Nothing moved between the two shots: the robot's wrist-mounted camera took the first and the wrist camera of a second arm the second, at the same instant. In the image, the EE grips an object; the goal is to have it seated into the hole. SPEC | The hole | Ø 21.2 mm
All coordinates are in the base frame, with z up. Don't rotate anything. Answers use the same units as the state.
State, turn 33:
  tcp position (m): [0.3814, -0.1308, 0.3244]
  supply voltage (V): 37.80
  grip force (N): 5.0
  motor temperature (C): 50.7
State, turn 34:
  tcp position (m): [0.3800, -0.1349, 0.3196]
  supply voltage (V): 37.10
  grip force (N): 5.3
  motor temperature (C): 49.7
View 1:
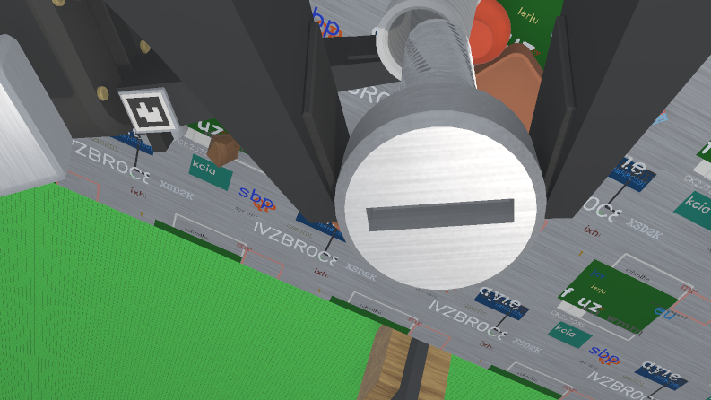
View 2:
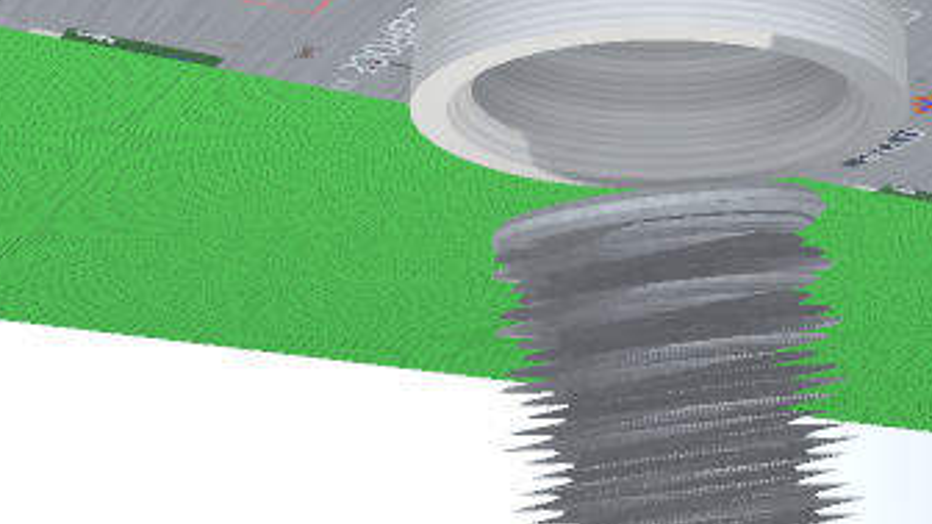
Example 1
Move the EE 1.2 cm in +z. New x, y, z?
[0.3800, -0.1349, 0.3316]
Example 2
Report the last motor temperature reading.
49.7 C
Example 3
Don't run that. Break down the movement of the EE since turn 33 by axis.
[-0.0014, -0.0041, -0.0048]
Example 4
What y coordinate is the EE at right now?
-0.1349 m
